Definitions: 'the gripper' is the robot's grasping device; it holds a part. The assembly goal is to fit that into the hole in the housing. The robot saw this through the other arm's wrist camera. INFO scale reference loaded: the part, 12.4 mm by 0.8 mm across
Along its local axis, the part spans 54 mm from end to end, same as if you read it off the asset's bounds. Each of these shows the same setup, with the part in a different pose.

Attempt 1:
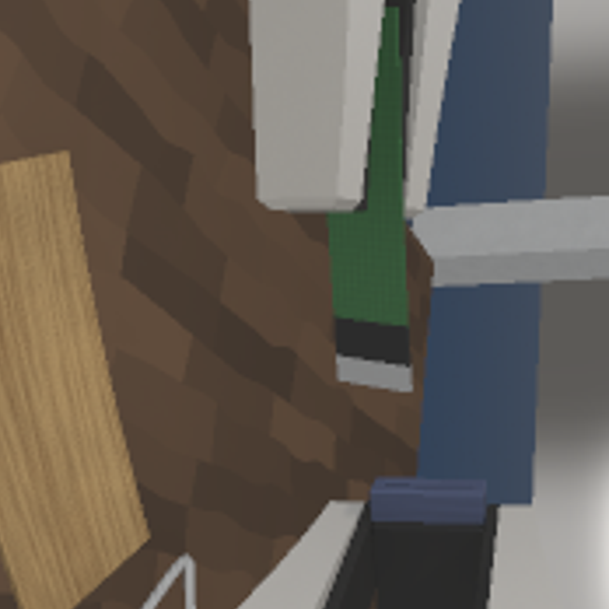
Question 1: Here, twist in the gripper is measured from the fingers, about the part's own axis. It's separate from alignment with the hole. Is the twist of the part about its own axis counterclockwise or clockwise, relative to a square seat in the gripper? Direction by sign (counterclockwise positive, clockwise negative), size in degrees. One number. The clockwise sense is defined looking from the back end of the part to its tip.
0.5

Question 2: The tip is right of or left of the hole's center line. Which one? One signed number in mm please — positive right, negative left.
-7.5

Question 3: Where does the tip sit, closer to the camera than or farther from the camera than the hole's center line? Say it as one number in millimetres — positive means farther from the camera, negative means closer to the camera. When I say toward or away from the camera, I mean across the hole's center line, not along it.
1.3

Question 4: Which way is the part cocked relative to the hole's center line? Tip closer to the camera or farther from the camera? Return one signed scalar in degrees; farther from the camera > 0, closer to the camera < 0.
6.2

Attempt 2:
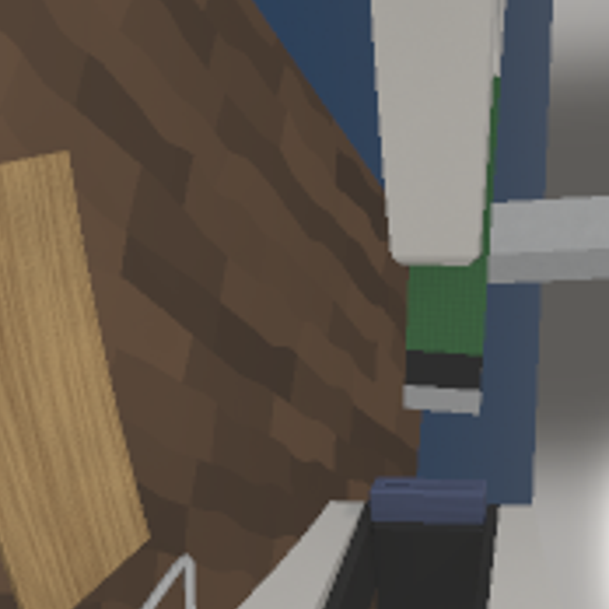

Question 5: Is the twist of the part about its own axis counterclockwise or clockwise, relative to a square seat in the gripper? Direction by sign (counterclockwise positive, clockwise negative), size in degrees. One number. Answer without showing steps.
0.1

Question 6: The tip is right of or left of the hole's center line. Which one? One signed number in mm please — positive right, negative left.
2.5

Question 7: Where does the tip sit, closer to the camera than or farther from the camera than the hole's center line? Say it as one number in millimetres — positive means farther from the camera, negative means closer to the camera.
14.1

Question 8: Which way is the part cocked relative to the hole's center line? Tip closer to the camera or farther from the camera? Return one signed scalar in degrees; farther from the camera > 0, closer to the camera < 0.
3.4

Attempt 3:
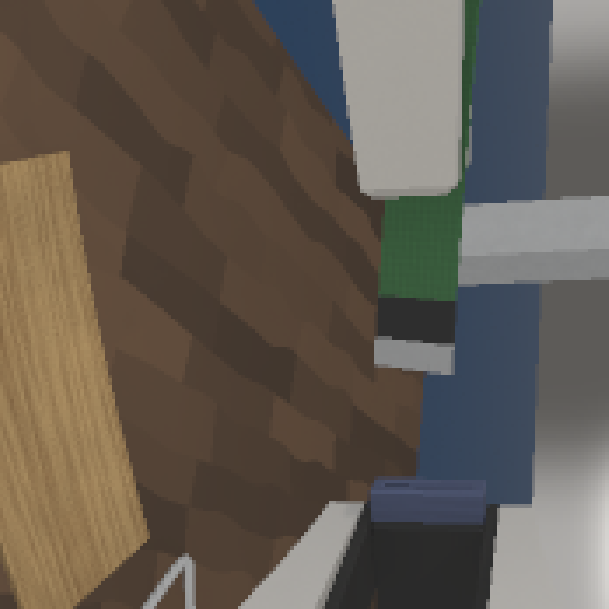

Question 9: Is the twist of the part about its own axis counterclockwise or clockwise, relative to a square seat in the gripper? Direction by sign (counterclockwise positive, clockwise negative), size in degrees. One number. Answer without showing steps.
-23.7

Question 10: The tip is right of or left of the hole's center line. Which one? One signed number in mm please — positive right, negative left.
-1.8

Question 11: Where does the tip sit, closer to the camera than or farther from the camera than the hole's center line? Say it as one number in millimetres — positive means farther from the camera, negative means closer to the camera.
-4.5

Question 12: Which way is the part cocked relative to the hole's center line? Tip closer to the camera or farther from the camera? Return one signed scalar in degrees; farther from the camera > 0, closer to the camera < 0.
-7.6

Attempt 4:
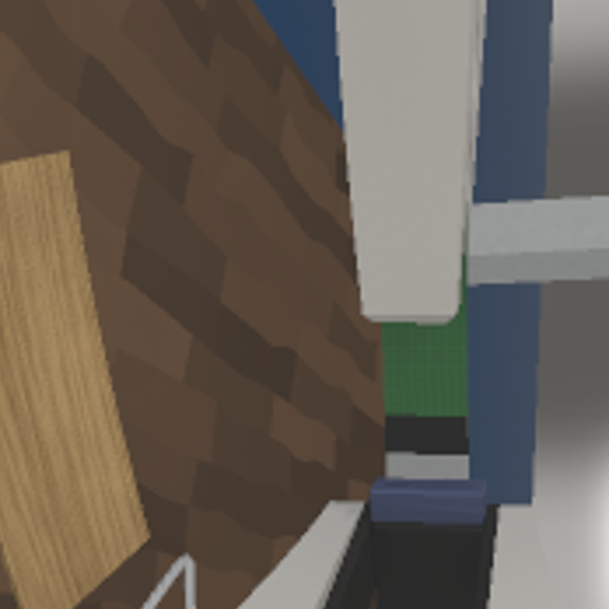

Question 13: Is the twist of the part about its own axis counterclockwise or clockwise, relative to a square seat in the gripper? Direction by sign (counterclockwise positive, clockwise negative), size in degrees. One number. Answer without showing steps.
0.0

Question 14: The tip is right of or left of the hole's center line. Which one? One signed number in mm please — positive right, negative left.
0.0

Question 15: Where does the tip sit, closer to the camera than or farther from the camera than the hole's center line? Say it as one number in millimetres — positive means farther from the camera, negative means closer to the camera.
0.0

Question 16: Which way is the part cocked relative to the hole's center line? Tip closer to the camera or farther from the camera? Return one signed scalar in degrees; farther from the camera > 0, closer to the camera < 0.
0.0

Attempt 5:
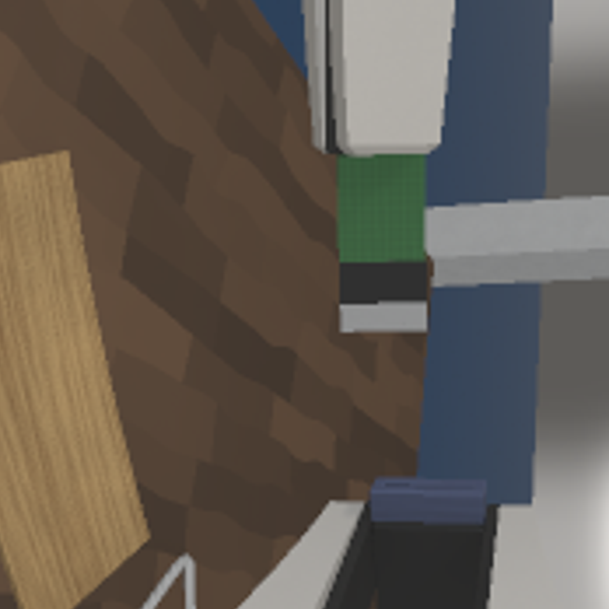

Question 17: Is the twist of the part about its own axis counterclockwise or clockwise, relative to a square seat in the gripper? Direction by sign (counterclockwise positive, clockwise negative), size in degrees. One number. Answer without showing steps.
-19.3

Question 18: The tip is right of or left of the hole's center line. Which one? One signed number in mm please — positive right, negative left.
-5.8

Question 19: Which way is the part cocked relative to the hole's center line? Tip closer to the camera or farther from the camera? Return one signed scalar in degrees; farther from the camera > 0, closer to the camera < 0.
-0.1

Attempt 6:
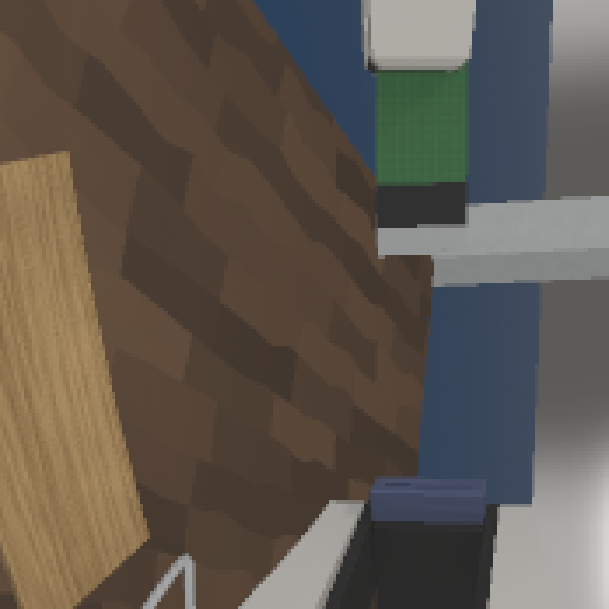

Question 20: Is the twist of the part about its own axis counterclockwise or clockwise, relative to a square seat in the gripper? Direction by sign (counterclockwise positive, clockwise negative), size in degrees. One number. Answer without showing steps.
0.0

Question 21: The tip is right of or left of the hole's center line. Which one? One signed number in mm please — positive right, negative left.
-0.2

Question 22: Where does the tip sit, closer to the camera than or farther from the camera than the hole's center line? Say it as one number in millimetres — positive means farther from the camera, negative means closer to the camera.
-2.6

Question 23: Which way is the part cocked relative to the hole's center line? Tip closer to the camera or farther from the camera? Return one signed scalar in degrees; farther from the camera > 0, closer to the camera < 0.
0.0

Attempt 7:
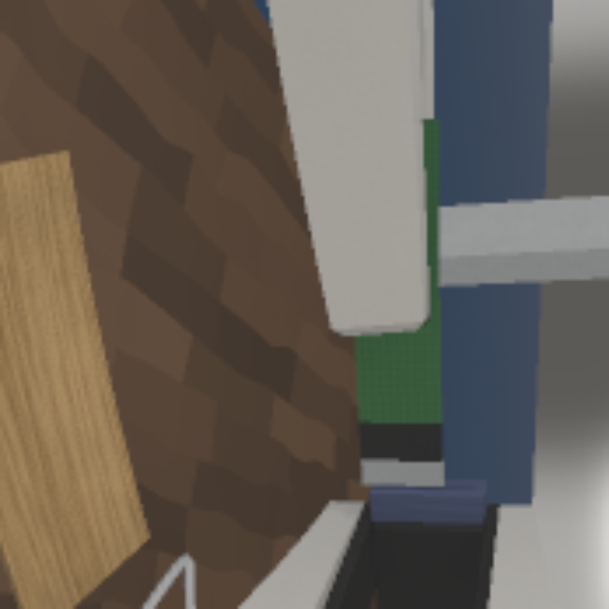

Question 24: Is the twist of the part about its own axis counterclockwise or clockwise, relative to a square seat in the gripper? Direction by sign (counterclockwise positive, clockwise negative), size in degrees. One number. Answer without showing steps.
0.0

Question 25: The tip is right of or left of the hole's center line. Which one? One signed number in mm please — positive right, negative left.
-3.8

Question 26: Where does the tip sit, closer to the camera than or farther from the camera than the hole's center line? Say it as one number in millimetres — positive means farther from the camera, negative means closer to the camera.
0.0

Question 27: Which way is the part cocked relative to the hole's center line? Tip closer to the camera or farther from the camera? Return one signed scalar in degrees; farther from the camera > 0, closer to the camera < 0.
2.5

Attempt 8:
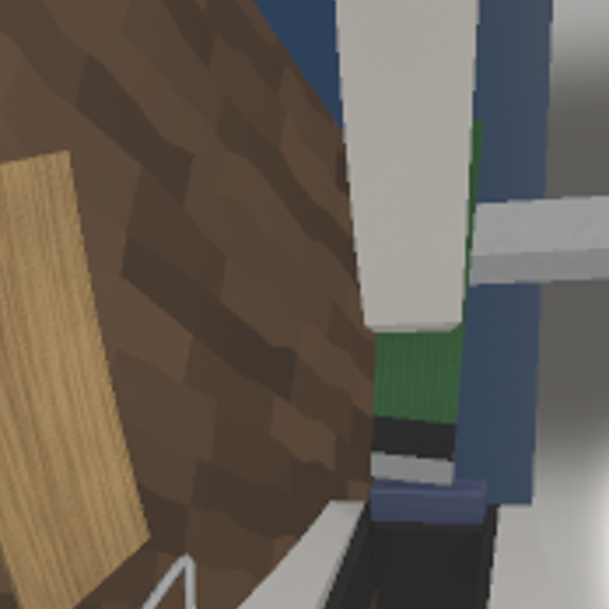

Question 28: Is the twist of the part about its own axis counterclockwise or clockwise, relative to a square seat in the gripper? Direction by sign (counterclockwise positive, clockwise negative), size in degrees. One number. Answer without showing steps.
-7.7

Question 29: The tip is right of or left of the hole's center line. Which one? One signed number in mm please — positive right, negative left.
-2.5

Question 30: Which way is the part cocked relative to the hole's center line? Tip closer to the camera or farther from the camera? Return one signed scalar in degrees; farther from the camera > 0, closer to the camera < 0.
4.7
